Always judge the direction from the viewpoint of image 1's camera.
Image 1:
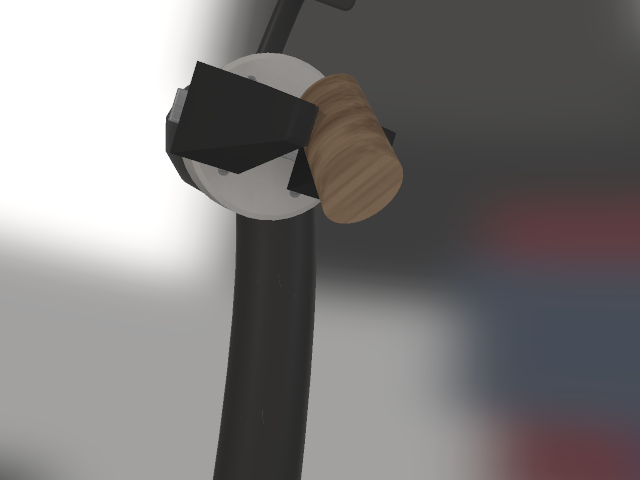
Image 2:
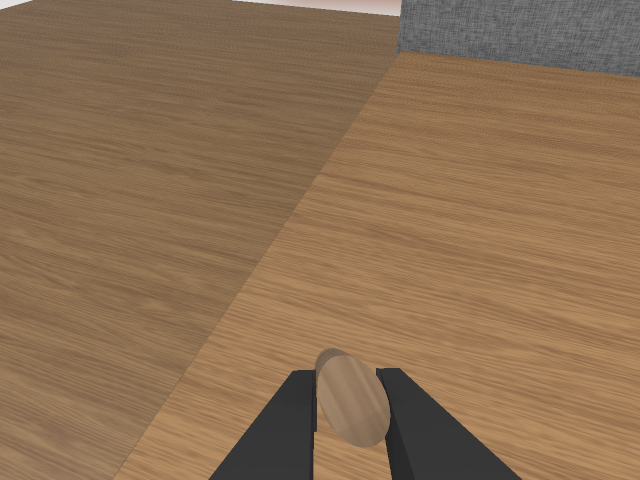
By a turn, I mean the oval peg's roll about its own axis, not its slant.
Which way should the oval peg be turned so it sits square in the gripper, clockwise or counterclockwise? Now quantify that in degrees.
27 degrees counterclockwise
